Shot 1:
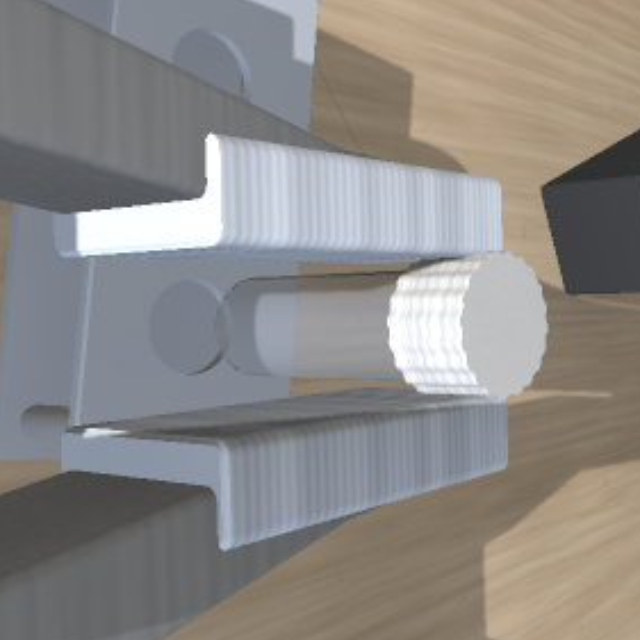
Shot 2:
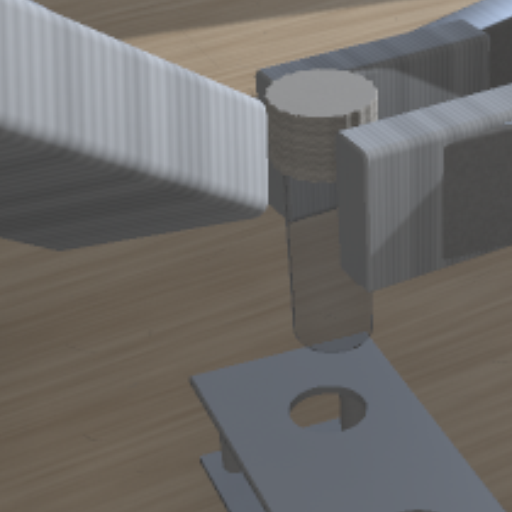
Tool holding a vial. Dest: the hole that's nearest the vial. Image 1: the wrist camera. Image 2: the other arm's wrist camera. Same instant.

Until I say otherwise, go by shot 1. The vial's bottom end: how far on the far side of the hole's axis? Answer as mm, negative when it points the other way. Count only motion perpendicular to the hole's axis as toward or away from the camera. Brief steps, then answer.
Shot 1: tip at (253, 326), hole at (192, 326)
Shot 2: tip at (333, 333), hole at (328, 408)
Let g be the gap along the axis, d the offset away from shot 1's camera, and s the offset downward in shot 1
s ≈ 0.0 mm
In shot 1 it looks 7.7 mm out along the axis: 0.59 g + 0.81 d = 7.7
In shot 2 it looks 12.9 mm out along the axis: 0.8 g - 0.26 d + 0.54 s = 12.9
Solving: g = 15.5 mm, d = -1.8 mm
Answer: -1.8
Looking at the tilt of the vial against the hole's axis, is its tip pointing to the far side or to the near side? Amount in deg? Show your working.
Tip at (253, 326)
30 mm back along its center line: (419, 325)
If it were straight, that would be at (419, 325)
The difference has a component of 0.0 px to the near side
At about 5.5 px/mm, that's 0.0 / 5.5 = 0.0 mm
Its back end leans asin(0.0 / 30) = 0° that way
Answer: 0°
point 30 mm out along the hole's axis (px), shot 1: (338, 325)
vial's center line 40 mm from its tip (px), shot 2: (322, 112)
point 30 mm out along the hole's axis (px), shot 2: (320, 262)
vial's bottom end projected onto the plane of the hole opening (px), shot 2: (336, 405)
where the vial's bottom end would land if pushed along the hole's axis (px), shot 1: (181, 327)
